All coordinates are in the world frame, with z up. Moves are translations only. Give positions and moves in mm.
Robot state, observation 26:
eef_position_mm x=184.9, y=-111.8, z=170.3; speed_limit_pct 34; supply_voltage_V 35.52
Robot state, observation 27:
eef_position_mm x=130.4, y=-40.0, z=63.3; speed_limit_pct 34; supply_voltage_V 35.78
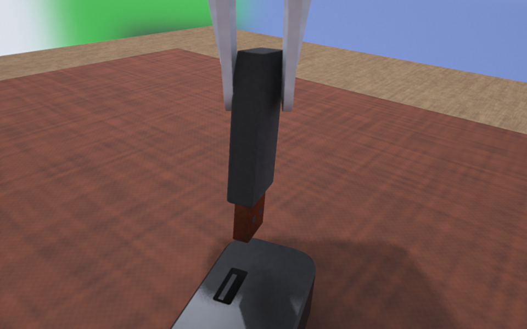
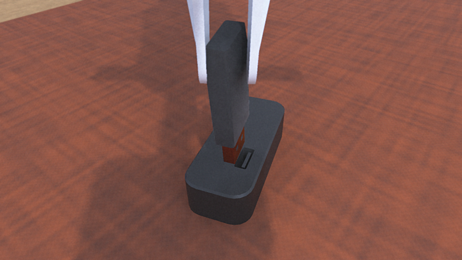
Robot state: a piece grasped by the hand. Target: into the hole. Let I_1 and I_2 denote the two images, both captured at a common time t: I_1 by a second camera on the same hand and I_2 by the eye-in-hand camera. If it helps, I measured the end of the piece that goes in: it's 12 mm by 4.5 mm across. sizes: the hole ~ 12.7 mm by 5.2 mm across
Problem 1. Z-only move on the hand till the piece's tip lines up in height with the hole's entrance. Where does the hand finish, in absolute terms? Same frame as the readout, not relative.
x=130.4, y=-40.0, z=51.5
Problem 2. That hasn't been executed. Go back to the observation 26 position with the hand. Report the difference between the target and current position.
x=54.5, y=-71.8, z=107.0
